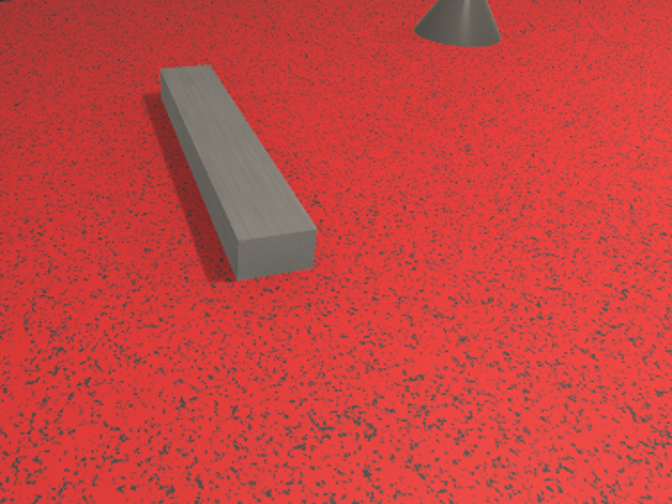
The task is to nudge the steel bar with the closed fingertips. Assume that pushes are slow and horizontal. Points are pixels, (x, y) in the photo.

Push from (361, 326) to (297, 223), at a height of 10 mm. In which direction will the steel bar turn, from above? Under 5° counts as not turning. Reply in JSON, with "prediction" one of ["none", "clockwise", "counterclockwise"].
{"prediction": "none"}
